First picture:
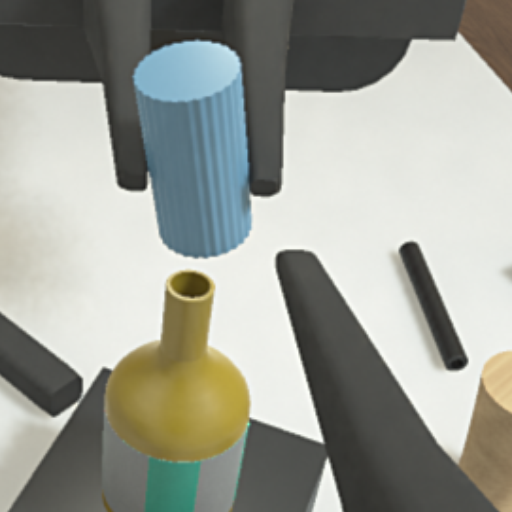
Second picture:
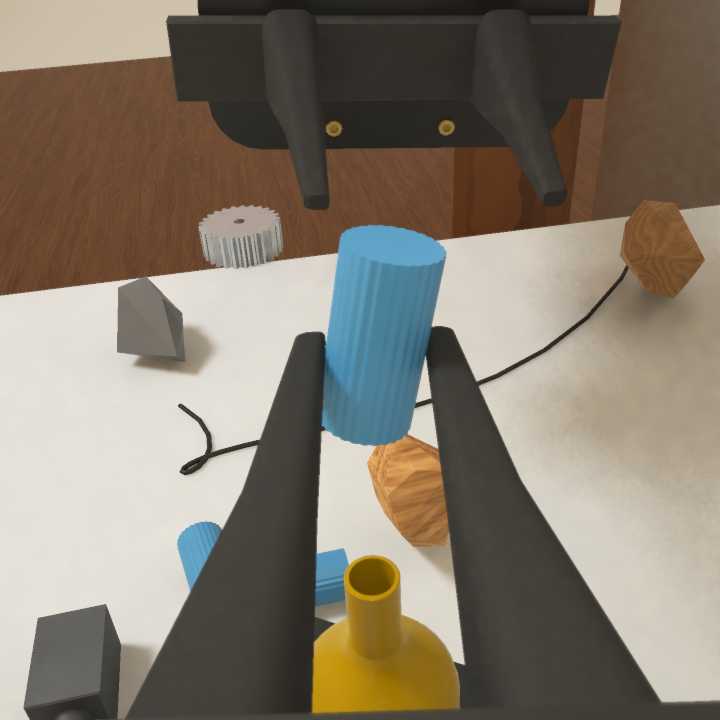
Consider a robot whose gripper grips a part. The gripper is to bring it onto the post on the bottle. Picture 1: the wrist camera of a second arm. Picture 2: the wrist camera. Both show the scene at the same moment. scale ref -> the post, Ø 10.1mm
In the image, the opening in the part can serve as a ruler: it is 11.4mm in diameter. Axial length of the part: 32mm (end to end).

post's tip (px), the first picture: (190, 284)
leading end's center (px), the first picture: (205, 226)
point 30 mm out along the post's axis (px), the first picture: (204, 159)
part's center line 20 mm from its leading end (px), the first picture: (194, 133)
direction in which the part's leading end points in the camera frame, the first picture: [0.18, 0.69, 0.70]
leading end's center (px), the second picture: (364, 417)
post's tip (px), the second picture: (372, 576)
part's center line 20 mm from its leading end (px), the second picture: (381, 314)
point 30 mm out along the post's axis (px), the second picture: (364, 447)
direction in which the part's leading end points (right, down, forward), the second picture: [-0.13, 0.86, 0.49]
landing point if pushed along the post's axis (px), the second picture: (369, 519)
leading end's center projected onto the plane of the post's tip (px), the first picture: (192, 330)
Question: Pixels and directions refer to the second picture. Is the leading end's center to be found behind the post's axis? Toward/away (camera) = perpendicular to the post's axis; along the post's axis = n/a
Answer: yes
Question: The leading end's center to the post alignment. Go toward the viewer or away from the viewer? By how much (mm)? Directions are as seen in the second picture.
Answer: 14 mm toward
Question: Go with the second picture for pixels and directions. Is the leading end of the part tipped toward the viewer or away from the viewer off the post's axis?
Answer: toward
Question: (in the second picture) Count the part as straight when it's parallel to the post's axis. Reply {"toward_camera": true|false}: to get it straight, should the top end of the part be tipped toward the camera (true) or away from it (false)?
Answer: {"toward_camera": true}
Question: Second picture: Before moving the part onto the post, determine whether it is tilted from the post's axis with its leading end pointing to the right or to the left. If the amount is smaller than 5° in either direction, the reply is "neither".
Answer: left
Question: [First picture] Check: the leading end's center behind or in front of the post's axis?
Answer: in front
